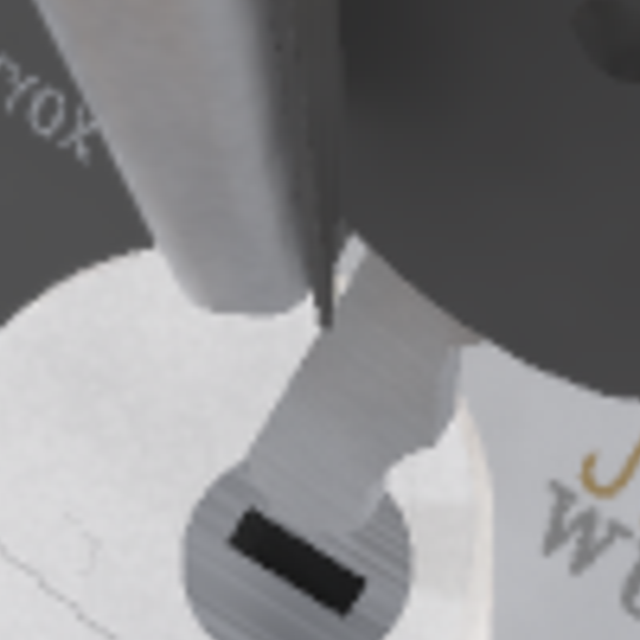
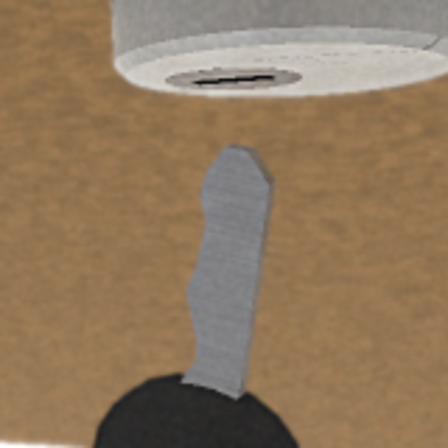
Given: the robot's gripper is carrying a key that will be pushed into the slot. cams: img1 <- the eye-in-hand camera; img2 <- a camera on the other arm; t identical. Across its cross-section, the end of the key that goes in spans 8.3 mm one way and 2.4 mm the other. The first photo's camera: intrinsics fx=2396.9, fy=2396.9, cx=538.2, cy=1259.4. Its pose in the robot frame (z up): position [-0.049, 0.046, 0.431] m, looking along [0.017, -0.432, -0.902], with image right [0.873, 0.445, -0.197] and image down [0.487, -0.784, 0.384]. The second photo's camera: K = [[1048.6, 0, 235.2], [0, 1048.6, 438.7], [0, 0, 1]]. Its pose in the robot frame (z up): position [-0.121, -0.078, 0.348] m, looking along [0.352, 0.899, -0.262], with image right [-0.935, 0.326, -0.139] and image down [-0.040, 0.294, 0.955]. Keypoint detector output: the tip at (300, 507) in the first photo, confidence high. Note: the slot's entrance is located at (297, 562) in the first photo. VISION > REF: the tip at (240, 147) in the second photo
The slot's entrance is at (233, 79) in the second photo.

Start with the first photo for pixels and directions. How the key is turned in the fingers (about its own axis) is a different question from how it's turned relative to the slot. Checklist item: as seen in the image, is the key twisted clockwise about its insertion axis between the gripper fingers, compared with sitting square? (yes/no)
Yes
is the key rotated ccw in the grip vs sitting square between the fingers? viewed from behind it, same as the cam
no
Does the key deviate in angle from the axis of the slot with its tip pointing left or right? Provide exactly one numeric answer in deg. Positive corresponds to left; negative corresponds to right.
20
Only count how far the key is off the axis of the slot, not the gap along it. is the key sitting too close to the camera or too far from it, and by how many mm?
too far from the camera, 1 mm
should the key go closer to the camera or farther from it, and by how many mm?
closer to the camera, 1 mm
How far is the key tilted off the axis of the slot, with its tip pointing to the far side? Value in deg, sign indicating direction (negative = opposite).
0
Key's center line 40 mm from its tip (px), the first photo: (544, 148)
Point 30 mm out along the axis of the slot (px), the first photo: (254, 372)
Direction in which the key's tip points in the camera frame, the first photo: [-0.36, 0.10, 0.93]
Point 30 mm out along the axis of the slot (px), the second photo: (241, 366)
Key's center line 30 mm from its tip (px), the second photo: (207, 398)
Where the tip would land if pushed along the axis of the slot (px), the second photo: (238, 81)
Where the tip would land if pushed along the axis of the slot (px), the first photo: (308, 543)
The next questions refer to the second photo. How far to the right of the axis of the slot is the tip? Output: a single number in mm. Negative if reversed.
0
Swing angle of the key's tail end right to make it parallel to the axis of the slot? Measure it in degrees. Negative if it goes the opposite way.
9
